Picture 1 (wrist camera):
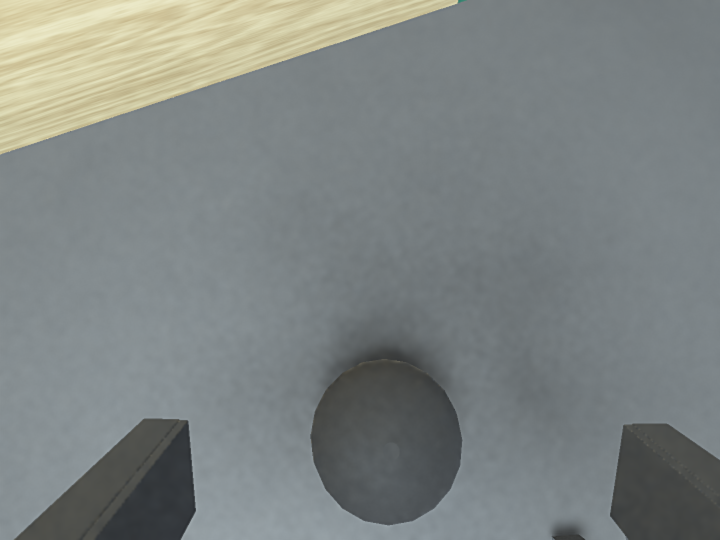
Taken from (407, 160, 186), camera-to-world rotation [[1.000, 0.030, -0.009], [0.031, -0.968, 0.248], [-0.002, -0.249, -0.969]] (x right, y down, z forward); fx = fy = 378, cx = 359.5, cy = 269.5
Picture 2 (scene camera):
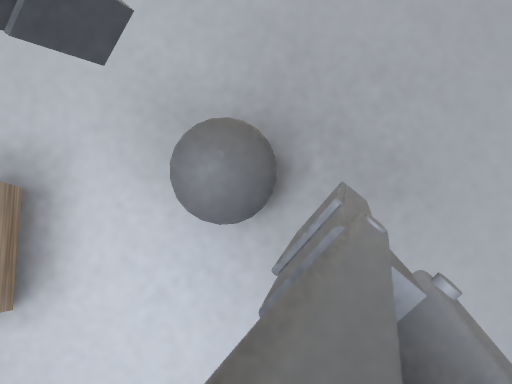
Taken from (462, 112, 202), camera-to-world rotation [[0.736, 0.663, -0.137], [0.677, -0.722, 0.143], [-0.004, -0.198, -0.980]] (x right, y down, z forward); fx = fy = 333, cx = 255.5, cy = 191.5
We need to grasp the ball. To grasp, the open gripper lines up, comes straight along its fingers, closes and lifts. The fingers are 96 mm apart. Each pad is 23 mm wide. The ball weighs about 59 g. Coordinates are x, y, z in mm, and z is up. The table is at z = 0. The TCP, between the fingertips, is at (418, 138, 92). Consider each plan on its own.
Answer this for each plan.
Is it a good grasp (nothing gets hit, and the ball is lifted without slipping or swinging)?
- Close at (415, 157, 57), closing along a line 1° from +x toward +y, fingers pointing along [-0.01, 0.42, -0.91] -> No
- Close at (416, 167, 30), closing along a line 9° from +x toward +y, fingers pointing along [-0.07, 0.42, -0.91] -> No
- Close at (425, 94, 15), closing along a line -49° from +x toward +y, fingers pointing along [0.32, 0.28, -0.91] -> No
